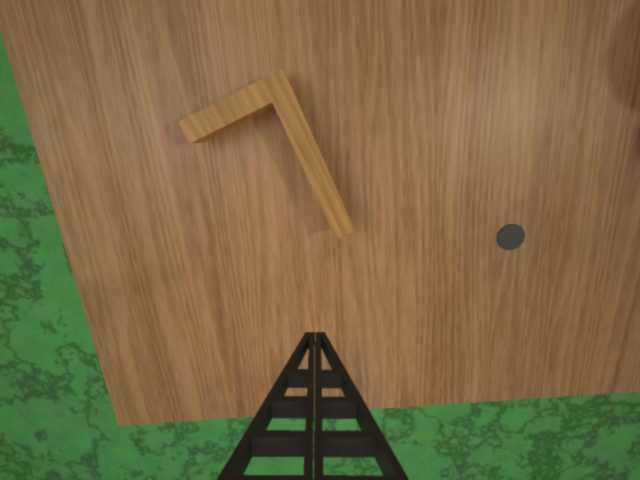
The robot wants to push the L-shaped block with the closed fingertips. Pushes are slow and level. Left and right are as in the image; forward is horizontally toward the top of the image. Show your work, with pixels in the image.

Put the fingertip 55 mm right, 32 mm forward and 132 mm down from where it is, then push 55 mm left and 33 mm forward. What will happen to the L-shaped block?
Center of mass: (284, 143)
Path: (387, 206) to (315, 162)
Looking along the push, its line passes 1 mm right of the center of mass.
The fingertip meets that side 56° from head-on, so it slides along it, and the force ends up left of the center of mass.
That turns it clockwise.
Answer: It slides, and turns clockwise by about 10° (seen from above).
